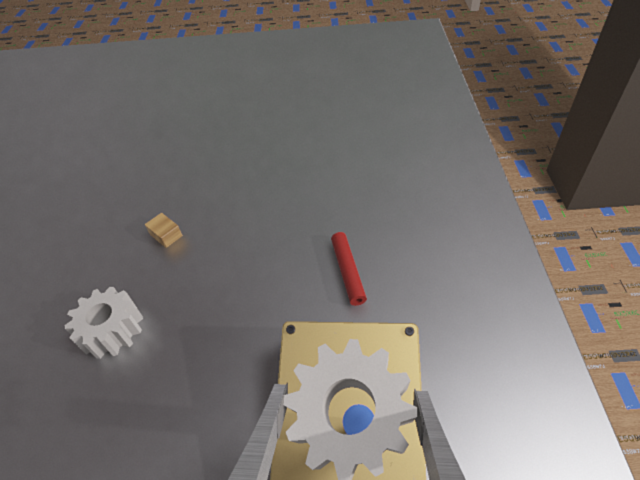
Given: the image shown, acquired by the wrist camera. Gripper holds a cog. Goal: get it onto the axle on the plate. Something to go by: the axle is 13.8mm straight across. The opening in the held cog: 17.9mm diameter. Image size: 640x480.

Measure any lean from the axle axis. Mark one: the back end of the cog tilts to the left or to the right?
left

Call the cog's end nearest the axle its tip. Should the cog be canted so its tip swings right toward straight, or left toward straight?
Left

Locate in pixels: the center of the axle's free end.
(358, 421)

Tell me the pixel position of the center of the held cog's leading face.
(352, 412)

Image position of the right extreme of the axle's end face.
(375, 421)

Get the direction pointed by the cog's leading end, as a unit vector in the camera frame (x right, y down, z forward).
[0.10, 0.44, 0.89]

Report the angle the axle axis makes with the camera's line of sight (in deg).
5°

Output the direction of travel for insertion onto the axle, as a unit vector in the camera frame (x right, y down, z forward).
[0.06, 0.45, 0.89]

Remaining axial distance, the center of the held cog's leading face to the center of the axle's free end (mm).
Unclear when looking along the axis: about 21 to 43 mm. A look from the side would help.

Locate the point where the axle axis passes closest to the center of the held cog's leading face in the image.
(358, 414)

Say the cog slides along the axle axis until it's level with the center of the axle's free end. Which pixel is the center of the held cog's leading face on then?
(353, 419)

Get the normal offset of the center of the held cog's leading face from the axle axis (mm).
2 mm
